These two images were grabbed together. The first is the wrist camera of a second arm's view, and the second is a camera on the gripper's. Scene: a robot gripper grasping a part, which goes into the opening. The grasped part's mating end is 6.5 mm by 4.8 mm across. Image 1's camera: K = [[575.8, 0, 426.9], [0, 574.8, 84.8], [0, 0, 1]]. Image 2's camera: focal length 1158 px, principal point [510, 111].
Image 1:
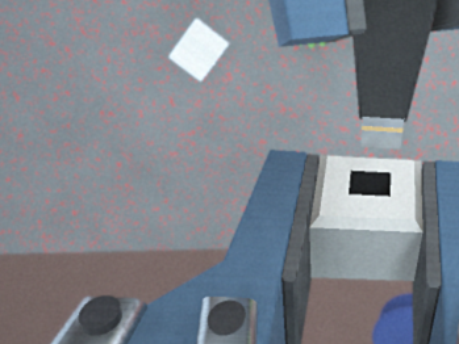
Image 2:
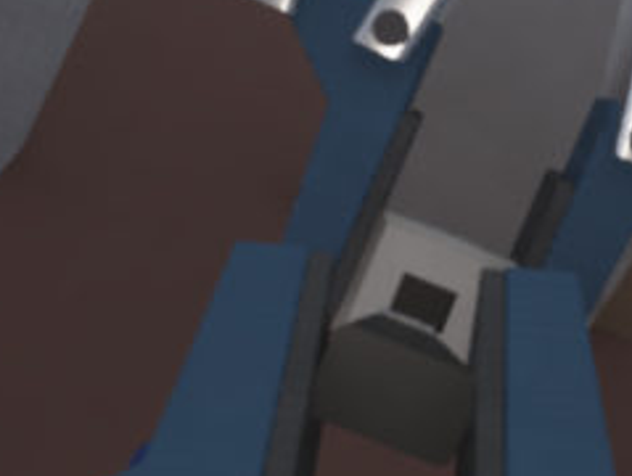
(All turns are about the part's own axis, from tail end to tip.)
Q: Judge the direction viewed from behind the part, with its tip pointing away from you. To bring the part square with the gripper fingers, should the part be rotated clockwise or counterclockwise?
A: Counterclockwise
